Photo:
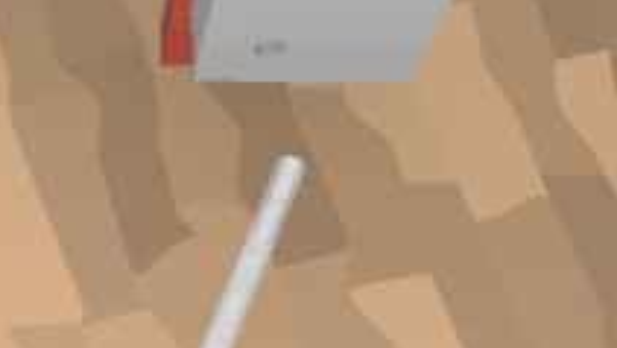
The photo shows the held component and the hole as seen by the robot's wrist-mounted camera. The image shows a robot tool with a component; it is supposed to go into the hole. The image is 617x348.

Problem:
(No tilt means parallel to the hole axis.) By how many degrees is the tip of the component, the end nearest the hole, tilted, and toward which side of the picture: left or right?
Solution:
22° to the right
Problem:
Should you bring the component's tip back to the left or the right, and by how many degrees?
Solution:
The left, 22°
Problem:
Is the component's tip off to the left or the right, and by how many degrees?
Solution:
The right, 22°
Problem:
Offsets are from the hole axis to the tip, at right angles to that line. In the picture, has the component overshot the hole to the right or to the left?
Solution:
It has overshot to the right.
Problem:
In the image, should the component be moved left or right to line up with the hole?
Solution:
Left
